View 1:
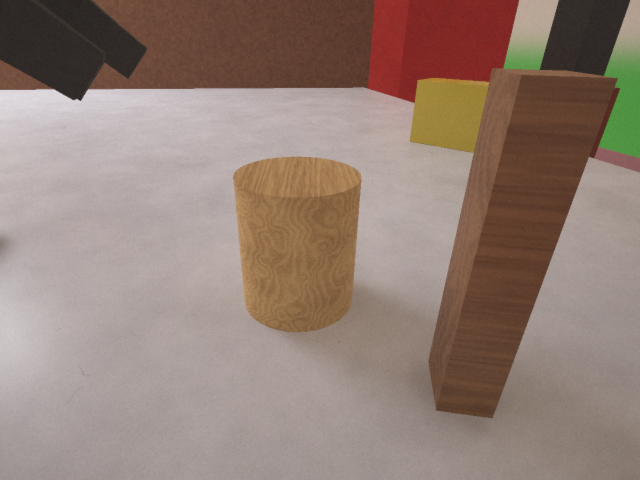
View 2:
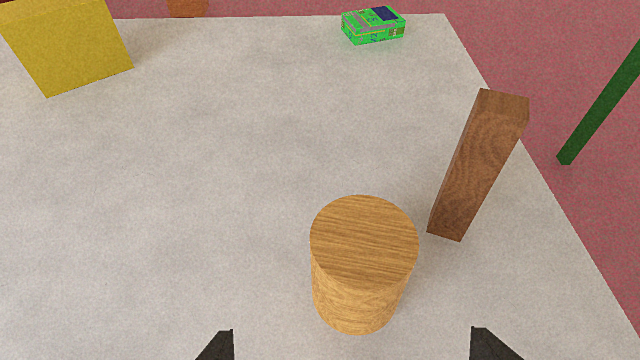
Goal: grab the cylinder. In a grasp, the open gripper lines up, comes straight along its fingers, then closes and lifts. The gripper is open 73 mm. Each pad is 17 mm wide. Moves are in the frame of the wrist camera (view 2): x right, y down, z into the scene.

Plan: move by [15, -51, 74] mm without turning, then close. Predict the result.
The fingers miss it, and close on air.

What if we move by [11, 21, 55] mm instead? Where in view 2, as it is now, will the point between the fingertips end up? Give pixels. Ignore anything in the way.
[364, 340]

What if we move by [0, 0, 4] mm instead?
[350, 346]

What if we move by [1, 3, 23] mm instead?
[348, 330]
